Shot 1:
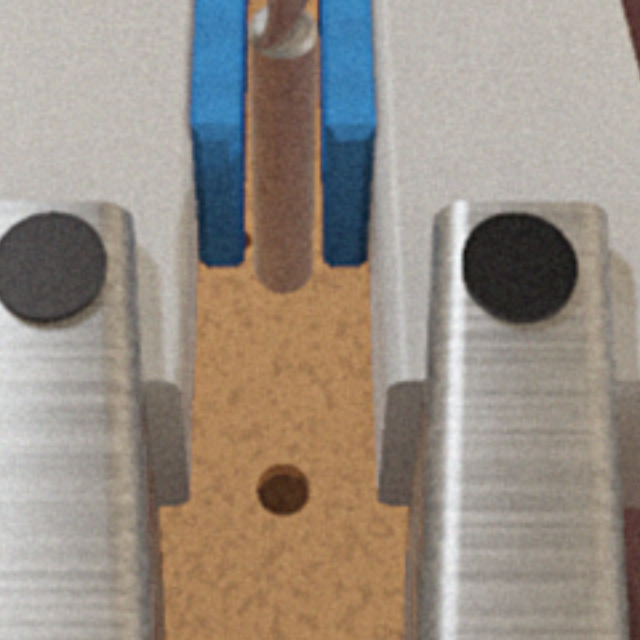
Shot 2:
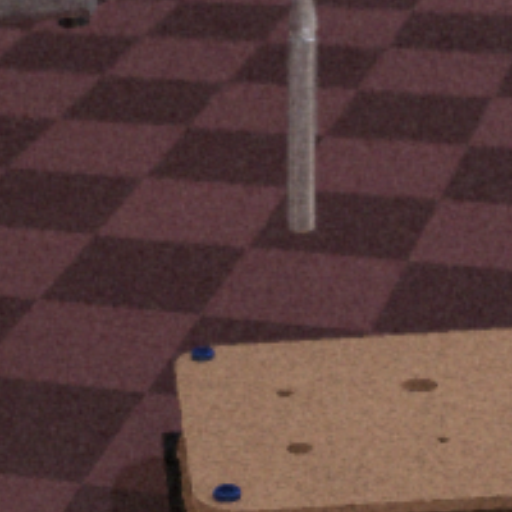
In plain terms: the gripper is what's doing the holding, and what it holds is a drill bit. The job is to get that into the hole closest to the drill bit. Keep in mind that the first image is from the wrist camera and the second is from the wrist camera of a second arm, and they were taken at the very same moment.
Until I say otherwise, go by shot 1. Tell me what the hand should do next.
It's lined up and straight, so push it straight in.
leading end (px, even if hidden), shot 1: (283,270)
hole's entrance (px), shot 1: (283,489)
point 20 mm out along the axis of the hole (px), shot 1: (283,384)
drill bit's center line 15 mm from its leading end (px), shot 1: (283,156)
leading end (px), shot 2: (301,229)
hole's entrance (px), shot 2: (299,448)
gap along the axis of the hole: 38 mm
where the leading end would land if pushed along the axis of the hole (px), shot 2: (300,448)
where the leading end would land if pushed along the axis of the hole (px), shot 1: (282,488)
